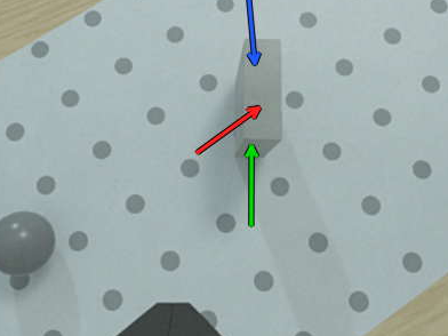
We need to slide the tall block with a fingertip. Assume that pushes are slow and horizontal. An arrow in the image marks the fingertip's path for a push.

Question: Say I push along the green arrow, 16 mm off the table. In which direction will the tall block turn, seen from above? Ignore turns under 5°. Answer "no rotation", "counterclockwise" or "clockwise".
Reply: no rotation
